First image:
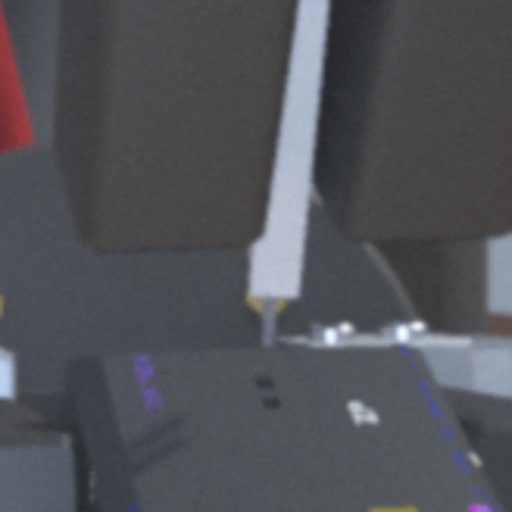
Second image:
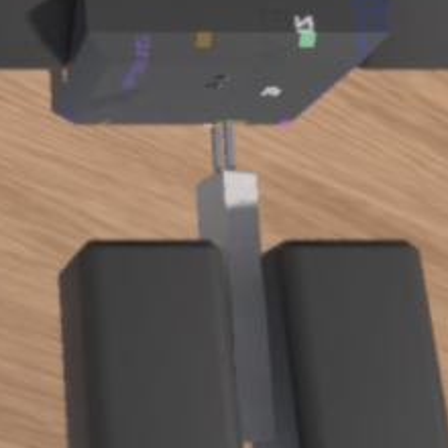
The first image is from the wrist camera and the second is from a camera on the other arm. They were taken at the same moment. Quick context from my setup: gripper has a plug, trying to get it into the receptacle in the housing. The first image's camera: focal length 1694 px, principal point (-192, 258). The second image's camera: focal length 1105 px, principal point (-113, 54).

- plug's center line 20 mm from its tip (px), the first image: (286, 118)
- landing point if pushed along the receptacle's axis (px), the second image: (216, 78)
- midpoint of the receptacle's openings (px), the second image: (216, 82)
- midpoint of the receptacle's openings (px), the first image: (266, 392)
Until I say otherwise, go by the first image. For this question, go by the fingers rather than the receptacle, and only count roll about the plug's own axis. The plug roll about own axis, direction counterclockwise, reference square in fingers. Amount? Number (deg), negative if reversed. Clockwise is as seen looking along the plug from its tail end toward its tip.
-12
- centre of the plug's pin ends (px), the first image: (267, 334)
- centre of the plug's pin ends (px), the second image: (221, 124)
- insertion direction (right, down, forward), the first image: [0.03, 0.82, 0.57]
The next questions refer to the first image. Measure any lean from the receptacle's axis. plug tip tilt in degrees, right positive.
3
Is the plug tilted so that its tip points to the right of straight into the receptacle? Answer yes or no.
yes
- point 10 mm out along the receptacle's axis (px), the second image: (226, 172)
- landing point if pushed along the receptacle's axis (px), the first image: (259, 383)
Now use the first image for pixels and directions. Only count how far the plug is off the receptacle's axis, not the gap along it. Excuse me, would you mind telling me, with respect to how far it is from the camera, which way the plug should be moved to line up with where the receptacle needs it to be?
Nearer the camera
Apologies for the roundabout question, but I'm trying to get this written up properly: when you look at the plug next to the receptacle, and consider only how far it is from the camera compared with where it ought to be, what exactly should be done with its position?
Move it closer to the camera
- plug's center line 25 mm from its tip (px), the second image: (237, 370)
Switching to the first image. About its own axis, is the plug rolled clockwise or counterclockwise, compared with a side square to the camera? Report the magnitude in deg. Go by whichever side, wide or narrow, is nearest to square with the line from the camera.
Can't tell exactly from this view: probably between 16 degrees clockwise and 14 degrees counterclockwise. A closer look or another angle would help.
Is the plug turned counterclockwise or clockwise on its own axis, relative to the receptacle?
clockwise
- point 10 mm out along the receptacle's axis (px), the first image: (282, 293)
